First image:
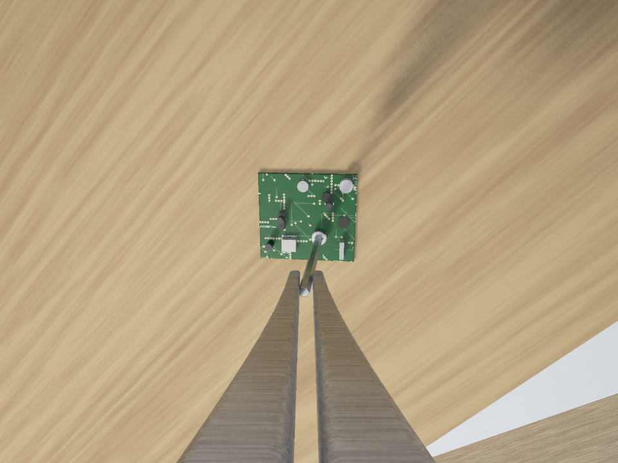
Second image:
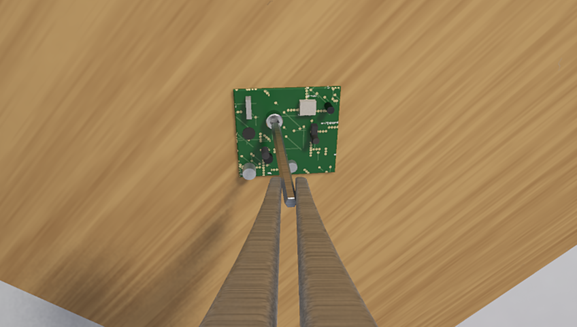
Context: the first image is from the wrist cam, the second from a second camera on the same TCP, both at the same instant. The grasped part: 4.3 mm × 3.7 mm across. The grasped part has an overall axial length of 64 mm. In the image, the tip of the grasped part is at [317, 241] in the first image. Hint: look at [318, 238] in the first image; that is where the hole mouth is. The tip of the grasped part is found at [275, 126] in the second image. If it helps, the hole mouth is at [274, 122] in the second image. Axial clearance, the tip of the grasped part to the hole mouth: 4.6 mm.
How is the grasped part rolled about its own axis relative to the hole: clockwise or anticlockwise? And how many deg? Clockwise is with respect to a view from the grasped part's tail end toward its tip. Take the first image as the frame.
Hard to tell from this view: probably between 7° clockwise and 21° anticlockwise. A closer look or another angle would help.
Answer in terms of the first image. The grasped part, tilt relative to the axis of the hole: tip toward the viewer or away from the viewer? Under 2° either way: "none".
none
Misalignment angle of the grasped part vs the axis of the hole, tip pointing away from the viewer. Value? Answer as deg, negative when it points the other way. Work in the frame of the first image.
1
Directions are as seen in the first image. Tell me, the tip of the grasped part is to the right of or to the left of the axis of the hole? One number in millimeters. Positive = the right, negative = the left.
-0.1
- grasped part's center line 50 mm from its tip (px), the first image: [307, 277]
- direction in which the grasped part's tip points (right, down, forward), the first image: [0.11, -0.25, 0.96]
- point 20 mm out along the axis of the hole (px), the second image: [278, 139]
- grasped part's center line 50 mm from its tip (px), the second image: [286, 180]
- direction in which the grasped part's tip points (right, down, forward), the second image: [-0.11, -0.47, 0.88]
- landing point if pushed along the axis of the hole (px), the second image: [274, 122]
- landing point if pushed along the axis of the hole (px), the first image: [318, 238]
